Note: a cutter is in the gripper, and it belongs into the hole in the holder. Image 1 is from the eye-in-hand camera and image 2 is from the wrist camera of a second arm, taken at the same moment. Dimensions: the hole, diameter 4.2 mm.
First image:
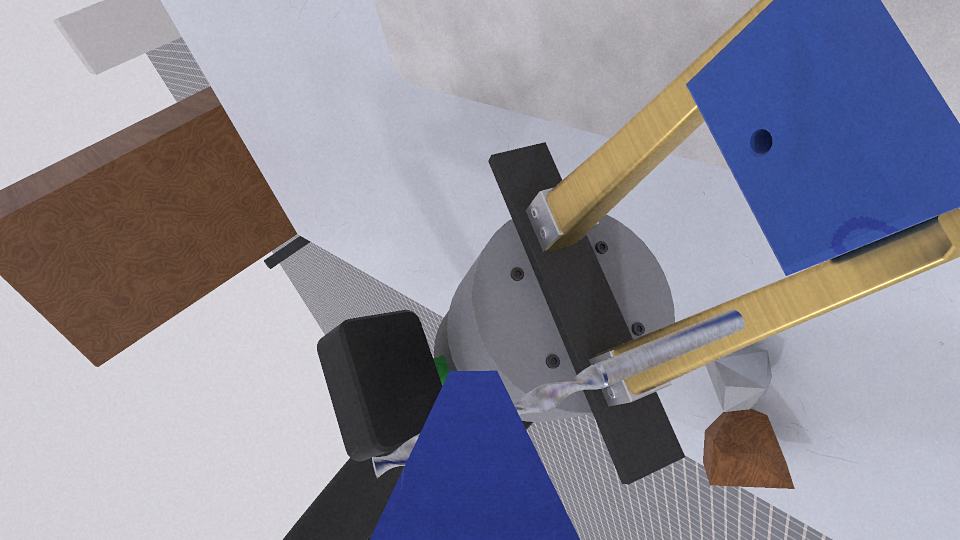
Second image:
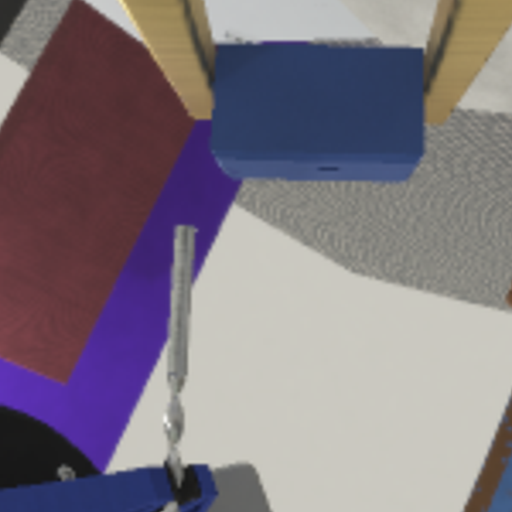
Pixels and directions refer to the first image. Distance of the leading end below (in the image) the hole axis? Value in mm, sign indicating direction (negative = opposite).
+27.1
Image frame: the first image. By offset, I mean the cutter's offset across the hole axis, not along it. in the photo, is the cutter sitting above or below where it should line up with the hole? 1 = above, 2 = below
2
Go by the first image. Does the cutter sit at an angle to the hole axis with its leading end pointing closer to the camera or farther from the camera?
Closer
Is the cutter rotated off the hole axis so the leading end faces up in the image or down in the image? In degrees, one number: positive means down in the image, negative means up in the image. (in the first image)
-1
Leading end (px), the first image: [736, 319]
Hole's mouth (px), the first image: [759, 142]
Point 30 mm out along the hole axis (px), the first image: [624, 170]
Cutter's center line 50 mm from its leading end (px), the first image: [461, 432]
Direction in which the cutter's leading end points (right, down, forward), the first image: [0.89, -0.27, 0.36]
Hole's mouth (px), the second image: [327, 169]
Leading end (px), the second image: [185, 226]
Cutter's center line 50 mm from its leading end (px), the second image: [171, 496]
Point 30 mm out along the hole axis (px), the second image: [324, 321]
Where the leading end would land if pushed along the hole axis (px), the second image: [189, 155]
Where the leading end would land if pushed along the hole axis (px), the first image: [788, 298]
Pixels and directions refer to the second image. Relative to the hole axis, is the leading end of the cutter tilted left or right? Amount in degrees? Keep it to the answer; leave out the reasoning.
Right, 1°
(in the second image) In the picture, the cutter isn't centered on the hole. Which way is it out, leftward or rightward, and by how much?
Leftward, 26.6 mm
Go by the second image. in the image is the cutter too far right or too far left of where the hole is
too far left
